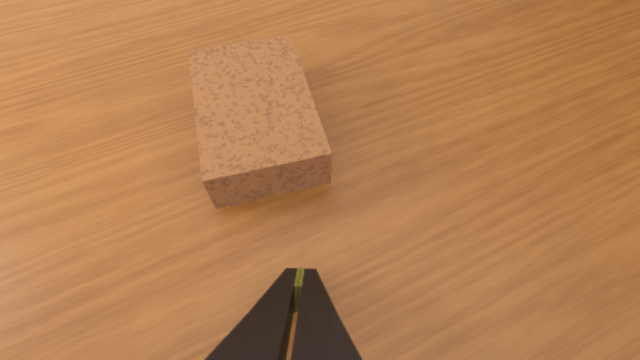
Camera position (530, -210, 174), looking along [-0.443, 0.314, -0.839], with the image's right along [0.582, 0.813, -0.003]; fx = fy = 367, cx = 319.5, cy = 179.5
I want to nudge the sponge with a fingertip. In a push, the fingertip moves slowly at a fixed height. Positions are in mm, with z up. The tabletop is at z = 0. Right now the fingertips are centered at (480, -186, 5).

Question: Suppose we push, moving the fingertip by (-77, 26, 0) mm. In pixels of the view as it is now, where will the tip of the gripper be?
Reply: (264, 147)

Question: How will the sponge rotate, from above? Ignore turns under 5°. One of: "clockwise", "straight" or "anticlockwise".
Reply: straight

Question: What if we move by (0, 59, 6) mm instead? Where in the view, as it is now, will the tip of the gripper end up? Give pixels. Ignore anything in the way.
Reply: (398, 207)
